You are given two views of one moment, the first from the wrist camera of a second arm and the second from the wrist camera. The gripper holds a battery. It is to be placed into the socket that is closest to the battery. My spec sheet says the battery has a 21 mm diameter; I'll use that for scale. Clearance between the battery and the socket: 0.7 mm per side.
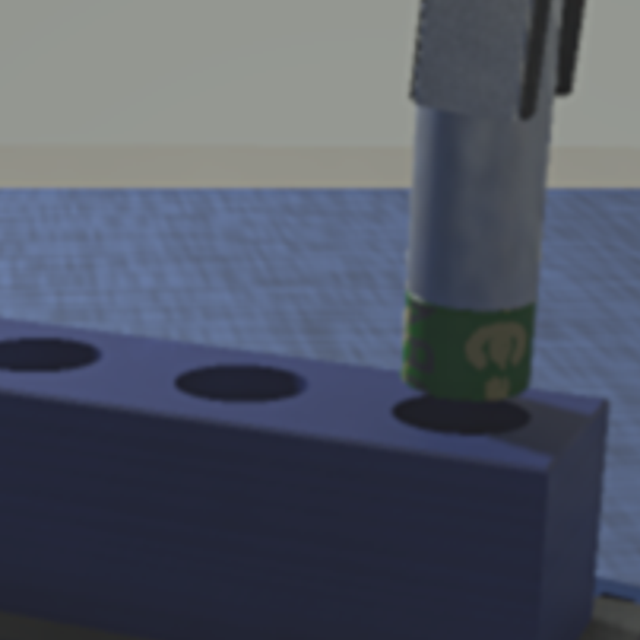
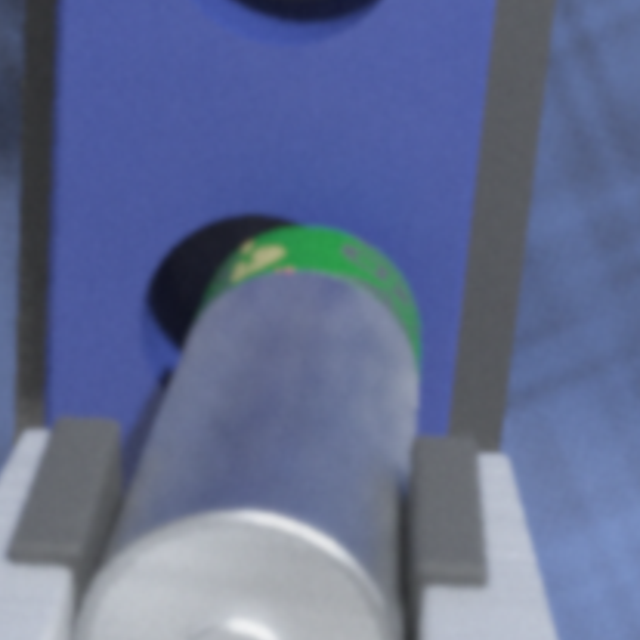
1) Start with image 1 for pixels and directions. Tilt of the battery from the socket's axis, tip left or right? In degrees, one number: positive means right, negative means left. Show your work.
Tip at [465, 381]
30 mm back along its center line: [478, 197]
If it were straight, that would be at [475, 195]
The difference has a component of 2.5 px right
At about 6.42 px/mm, that's 2.5 / 6.42 = 0.4 mm
Its back end leans asin(0.4 / 30) = 1° that way, so its tip points left
=> -1
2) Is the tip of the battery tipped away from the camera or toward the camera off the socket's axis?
away
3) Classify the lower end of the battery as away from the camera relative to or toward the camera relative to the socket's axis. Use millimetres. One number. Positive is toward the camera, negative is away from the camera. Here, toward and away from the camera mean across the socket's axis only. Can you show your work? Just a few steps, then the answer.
Image 1: tip at [465, 381], socket at [461, 413]
Image 2: tip at [310, 333], socket at [255, 328]
Let g be the gap along the axis, d the offset away from image 1's camera, and s the offset to the right in image 1
s ≈ 0.5 mm
In image 1 it looks 5.3 mm out along the axis: 0.95 g + 0.3 d = 5.3
In image 2 it looks 5.2 mm across the axis (right is positive): 0.92 d + 0.4 s = 5.2
Solving: g = 3.9 mm, d = 5.4 mm
=> -5.4
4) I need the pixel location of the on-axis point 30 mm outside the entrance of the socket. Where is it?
[471, 227]
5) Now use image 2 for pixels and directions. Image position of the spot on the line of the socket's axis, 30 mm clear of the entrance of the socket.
[235, 429]
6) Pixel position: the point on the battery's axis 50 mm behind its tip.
[263, 542]
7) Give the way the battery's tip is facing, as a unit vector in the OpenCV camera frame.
[0.04, -0.40, 0.91]
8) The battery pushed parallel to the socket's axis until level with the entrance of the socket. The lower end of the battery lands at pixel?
[311, 322]
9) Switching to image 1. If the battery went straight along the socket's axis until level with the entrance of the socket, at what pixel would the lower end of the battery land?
[464, 403]
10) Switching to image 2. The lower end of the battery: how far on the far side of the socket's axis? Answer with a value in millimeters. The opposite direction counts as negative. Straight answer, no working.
-1.5
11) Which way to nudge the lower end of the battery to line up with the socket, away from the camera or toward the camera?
away
